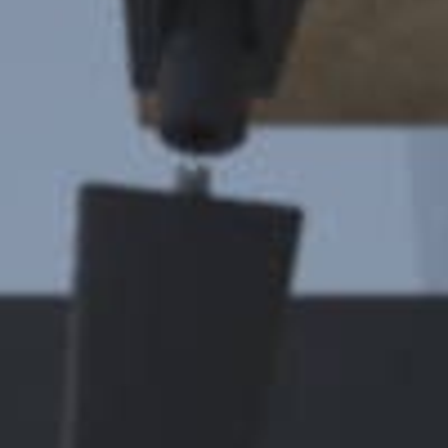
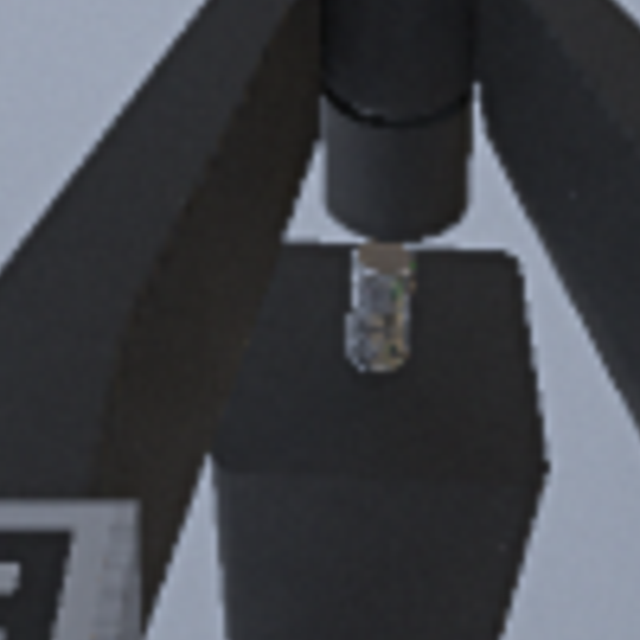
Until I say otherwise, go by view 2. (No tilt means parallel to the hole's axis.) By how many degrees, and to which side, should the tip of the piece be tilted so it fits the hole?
3° to the left
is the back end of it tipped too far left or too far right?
left
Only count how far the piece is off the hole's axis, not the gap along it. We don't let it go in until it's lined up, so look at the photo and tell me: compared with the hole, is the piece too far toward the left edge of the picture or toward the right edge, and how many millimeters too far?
Toward the left edge, 1 mm
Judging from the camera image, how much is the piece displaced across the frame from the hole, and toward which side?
1 mm toward the left
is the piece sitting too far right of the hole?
no
